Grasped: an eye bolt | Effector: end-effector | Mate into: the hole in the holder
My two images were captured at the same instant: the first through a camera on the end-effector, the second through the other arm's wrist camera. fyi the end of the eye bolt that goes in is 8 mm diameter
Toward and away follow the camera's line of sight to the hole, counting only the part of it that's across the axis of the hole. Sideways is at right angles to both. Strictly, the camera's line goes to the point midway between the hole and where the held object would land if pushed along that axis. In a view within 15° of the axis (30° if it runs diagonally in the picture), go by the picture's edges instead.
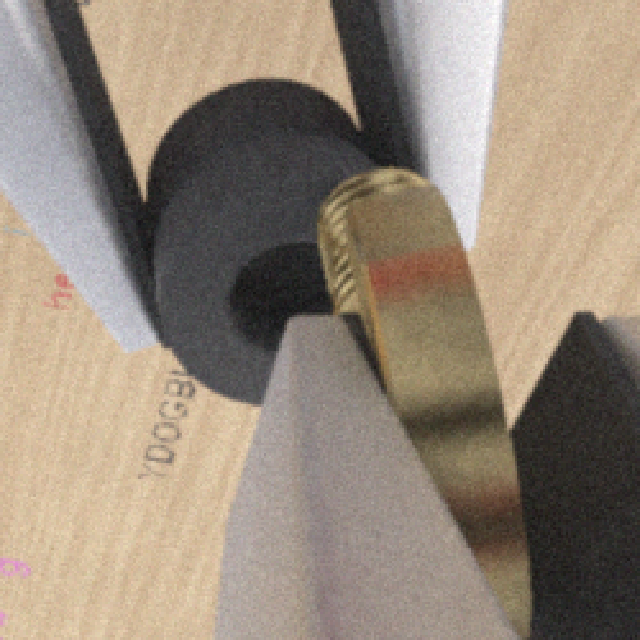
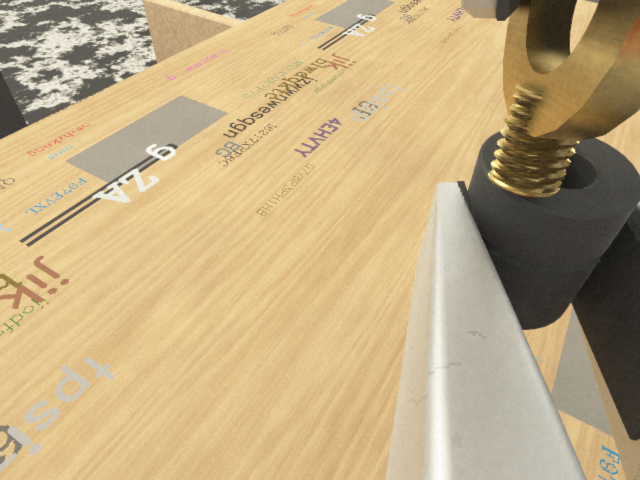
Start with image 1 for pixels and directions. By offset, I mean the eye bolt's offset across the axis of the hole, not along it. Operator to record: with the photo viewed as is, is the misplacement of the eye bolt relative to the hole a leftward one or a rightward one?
Rightward
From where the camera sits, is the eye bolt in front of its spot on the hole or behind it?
in front
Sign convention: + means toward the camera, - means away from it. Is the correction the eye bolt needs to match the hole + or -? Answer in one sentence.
The correction is -.
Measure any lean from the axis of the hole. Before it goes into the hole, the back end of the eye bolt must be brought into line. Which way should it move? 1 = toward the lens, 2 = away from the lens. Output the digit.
1
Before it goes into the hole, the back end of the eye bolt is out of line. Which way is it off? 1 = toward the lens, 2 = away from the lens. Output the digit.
2
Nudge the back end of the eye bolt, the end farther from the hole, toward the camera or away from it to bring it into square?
Toward the camera
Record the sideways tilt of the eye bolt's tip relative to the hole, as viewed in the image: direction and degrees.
Right, 6.8°
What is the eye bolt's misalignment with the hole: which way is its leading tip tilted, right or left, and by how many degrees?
Right, 6.8 degrees
